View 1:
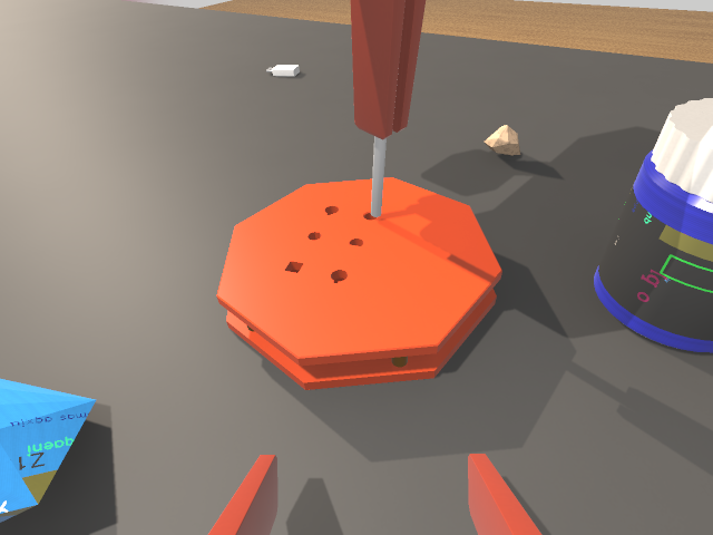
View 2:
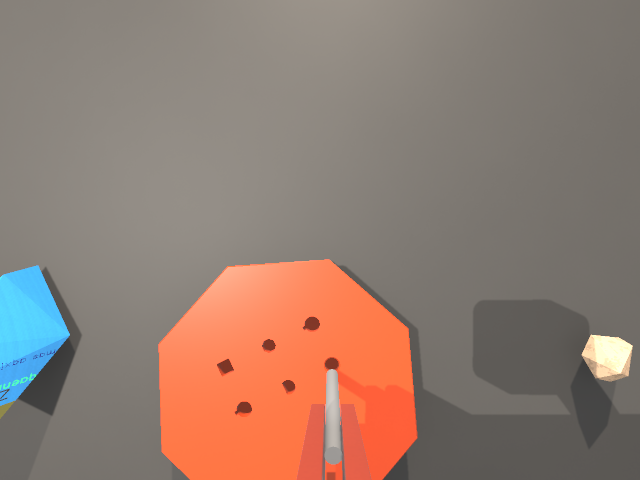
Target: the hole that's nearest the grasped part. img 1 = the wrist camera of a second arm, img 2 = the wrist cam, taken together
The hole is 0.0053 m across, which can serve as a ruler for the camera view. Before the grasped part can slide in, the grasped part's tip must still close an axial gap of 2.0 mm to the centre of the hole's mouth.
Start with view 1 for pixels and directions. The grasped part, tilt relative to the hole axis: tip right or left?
Left
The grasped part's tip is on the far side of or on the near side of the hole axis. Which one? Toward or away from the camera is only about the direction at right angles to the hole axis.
Near side
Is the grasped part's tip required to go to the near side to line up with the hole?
No
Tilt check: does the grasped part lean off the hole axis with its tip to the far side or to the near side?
Far side
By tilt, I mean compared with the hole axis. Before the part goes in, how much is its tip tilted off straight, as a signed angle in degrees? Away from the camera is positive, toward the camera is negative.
+3°
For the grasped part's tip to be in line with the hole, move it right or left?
Left
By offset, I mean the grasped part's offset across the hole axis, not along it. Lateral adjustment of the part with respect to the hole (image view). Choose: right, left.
Left
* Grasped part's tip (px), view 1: (375, 213)
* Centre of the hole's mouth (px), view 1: (370, 215)
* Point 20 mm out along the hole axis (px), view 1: (369, 170)
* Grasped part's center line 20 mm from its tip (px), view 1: (378, 169)
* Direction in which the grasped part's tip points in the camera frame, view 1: [-0.02, 0.72, 0.70]
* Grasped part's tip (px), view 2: (332, 374)
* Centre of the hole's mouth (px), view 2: (332, 365)
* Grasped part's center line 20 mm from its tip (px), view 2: (332, 400)
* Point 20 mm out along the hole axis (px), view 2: (332, 382)
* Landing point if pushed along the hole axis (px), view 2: (332, 373)
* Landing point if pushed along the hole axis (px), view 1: (376, 218)
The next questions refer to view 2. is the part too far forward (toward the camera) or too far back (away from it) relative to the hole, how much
too far back, 2.8 mm
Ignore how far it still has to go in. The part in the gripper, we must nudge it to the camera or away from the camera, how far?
To the camera, 2.8 mm.
